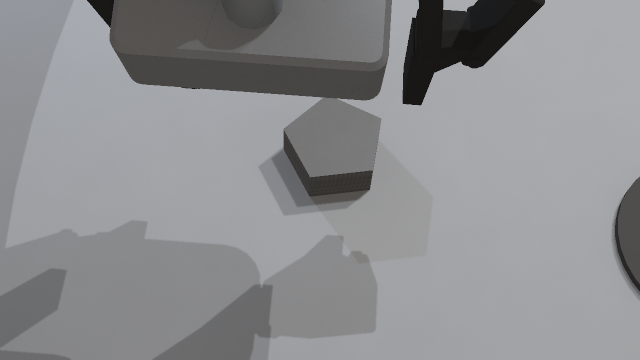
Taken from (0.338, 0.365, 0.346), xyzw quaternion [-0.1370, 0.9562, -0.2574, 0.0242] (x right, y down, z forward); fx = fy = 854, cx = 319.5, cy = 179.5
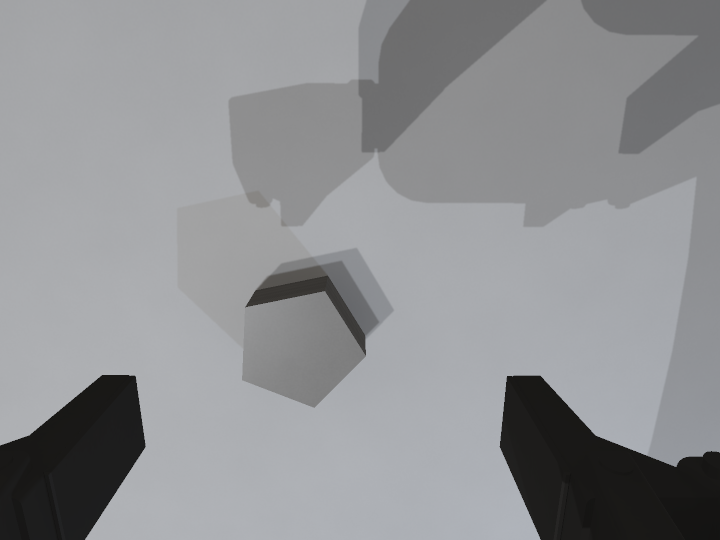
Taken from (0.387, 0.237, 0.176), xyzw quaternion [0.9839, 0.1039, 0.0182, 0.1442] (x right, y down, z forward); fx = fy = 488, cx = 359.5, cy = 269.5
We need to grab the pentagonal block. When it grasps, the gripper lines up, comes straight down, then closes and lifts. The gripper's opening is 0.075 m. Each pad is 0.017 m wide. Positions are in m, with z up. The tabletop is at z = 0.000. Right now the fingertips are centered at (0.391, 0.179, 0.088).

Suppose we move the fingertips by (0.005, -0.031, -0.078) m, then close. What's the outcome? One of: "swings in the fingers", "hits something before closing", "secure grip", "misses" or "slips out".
secure grip

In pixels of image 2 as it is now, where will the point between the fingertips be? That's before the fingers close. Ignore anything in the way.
(335, 367)

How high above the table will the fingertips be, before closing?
0.010 m
